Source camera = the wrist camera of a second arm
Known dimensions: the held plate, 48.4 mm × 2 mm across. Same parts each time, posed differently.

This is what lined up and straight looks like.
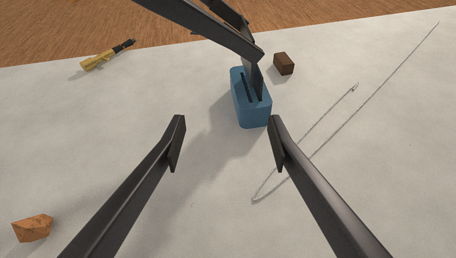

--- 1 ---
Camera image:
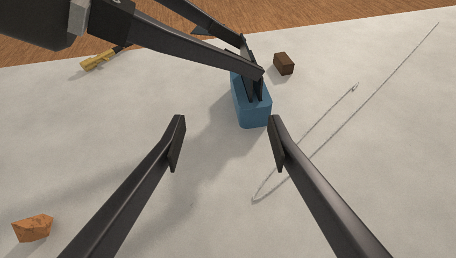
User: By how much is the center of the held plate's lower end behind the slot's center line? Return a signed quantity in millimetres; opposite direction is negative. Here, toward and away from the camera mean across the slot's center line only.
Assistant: -0.3
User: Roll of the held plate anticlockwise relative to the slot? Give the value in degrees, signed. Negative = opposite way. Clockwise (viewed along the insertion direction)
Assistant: 0.0
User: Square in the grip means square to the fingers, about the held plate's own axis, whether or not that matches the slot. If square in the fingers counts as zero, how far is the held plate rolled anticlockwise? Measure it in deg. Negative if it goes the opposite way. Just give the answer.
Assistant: -4.0
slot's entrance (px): (246, 86)
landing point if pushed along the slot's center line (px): (245, 86)
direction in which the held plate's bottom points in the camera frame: [0.06, 0.65, 0.76]
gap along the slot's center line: 1.1 mm

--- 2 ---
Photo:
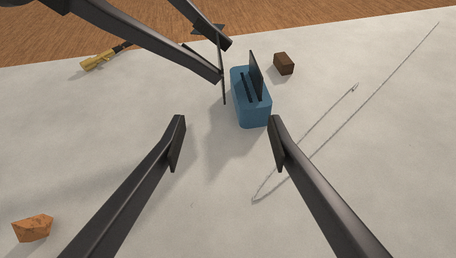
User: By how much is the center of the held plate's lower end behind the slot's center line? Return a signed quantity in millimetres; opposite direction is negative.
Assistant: -3.9
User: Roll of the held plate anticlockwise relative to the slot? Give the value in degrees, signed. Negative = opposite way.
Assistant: -1.8
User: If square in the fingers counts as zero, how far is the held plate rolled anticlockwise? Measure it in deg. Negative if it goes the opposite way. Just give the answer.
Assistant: 15.3
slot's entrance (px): (246, 86)
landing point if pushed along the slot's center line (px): (222, 89)
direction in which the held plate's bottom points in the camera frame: [0.03, 0.55, 0.83]
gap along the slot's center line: 4.4 mm

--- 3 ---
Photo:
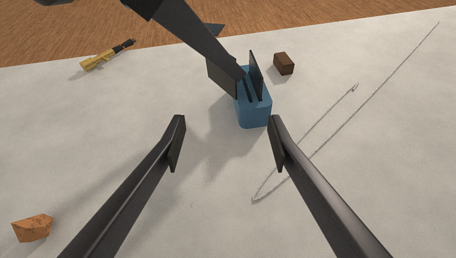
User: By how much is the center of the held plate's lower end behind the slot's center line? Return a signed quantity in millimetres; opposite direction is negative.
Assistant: -2.5
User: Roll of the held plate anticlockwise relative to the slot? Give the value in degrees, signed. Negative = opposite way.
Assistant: 27.9
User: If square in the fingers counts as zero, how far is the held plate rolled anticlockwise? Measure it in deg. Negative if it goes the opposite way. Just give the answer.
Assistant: 4.1
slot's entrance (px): (246, 86)
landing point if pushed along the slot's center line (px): (222, 89)
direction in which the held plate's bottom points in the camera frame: [0.06, 0.65, 0.76]
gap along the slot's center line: 2.0 mm

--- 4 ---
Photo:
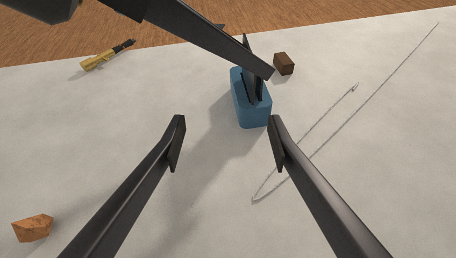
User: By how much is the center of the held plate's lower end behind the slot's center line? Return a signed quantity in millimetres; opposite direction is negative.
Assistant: -5.7
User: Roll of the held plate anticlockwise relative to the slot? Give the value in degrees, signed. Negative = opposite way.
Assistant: 0.1
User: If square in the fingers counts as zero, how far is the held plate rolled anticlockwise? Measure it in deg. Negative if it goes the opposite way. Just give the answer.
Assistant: -14.8
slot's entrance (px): (246, 86)
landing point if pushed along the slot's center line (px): (247, 89)
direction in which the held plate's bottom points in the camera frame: [0.03, 0.56, 0.83]
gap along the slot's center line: 3.4 mm

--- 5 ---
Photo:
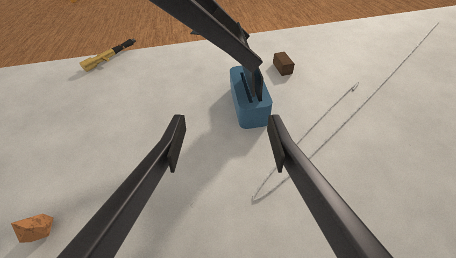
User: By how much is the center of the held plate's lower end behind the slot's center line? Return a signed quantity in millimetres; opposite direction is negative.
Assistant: -3.9
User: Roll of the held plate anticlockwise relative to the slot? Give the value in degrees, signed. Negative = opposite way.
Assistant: 2.4
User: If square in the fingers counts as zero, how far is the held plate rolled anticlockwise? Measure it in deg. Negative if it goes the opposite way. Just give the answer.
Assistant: 4.2
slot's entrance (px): (246, 86)
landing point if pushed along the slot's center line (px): (247, 88)
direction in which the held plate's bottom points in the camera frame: [0.12, 0.52, 0.85]
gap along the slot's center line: 12.7 mm

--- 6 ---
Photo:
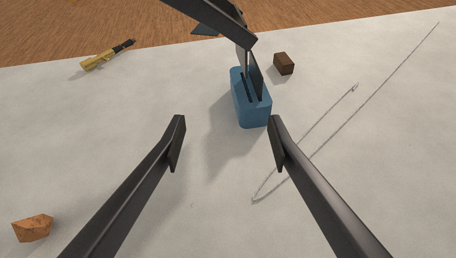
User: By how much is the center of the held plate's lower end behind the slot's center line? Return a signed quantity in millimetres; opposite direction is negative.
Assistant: -3.5
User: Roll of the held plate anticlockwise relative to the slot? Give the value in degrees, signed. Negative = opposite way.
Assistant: 0.0
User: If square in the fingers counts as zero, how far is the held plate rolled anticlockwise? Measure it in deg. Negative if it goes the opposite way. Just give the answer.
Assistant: 0.0
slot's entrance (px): (246, 86)
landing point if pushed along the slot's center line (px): (241, 88)
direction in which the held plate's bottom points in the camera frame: [0.08, 0.69, 0.72]
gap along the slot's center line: 27.8 mm
